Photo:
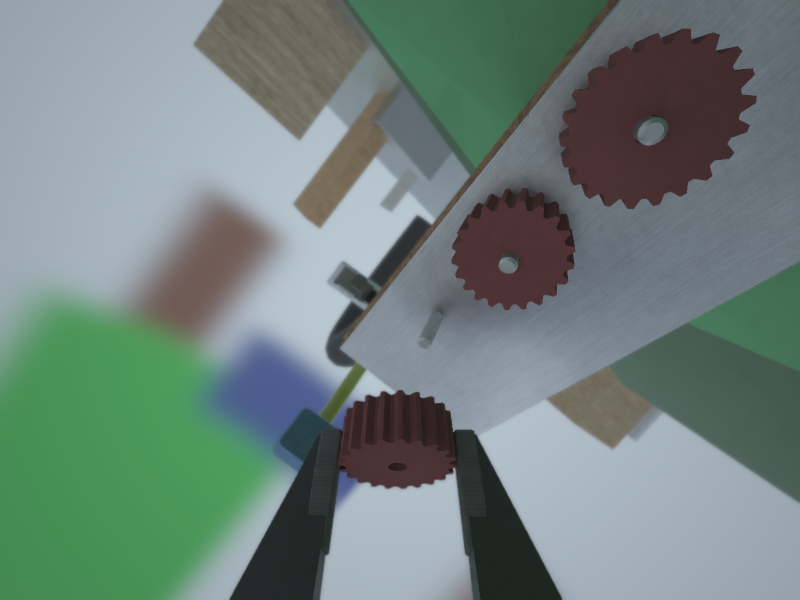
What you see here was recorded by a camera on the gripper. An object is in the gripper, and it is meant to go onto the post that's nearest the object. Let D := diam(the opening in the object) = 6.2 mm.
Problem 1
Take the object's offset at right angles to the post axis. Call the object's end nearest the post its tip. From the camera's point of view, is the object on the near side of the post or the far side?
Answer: The far side.
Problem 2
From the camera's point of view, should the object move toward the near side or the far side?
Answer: Toward the near side.
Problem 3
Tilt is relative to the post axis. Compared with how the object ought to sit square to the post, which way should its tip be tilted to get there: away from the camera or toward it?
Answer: Away from the camera
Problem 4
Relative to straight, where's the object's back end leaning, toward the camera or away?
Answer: It's leaning away from the camera.
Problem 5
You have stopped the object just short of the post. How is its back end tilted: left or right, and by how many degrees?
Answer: Right, 22°
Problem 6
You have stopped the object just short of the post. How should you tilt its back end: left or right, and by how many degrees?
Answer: Left, 22°
